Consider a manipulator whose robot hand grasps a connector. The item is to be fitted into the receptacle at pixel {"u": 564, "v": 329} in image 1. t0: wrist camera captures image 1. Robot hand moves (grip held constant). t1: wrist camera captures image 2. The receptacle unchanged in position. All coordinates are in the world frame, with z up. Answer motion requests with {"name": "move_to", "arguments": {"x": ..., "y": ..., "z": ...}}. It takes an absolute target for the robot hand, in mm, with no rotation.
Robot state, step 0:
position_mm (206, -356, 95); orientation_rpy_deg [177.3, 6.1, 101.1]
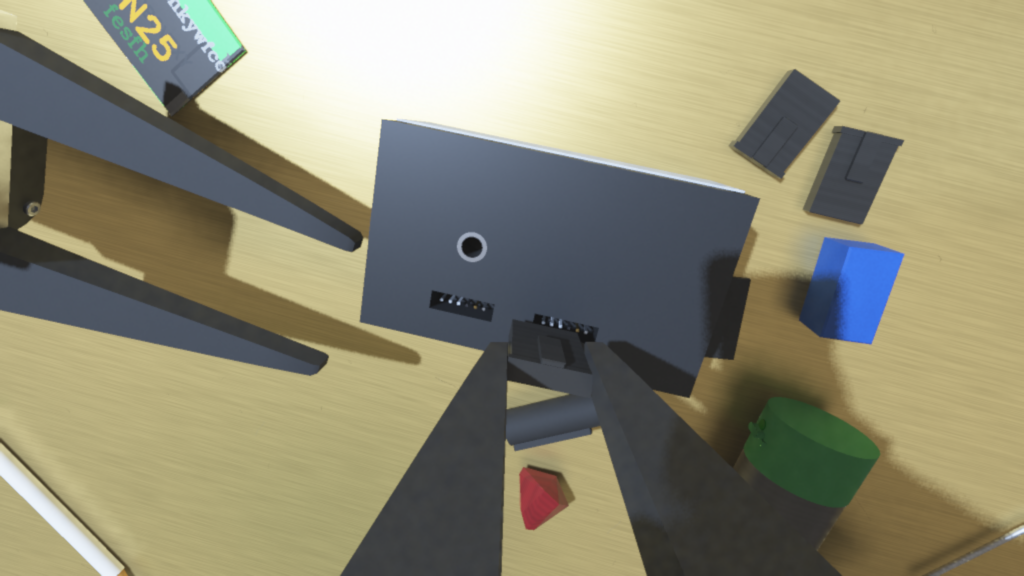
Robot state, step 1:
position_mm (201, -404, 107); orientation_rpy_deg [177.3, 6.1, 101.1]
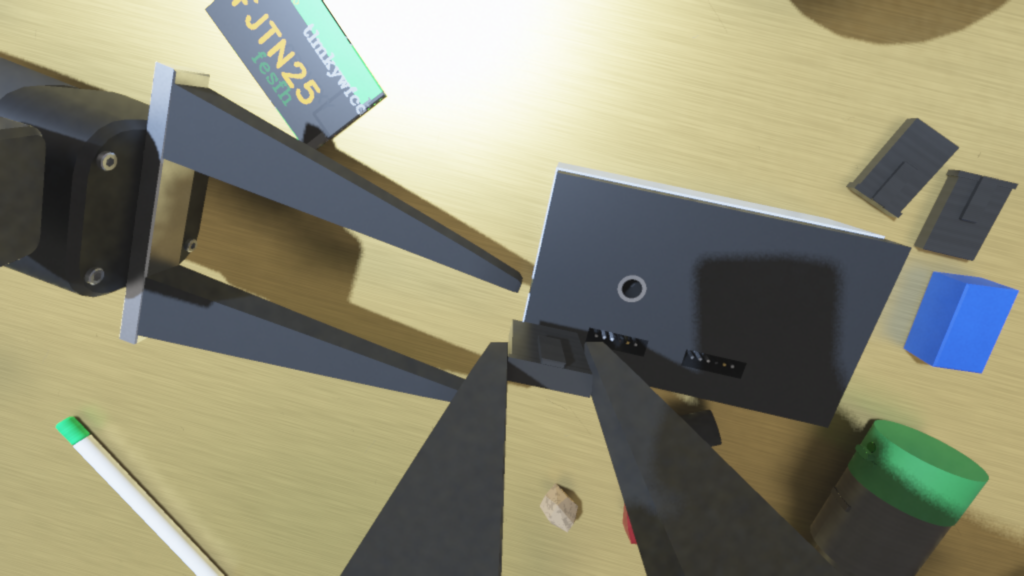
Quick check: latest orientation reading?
[177.3, 6.1, 101.1]
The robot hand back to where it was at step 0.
{"name": "move_to", "arguments": {"x": 206, "y": -356, "z": 95}}
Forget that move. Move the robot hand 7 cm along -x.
{"name": "move_to", "arguments": {"x": 131, "y": -404, "z": 107}}
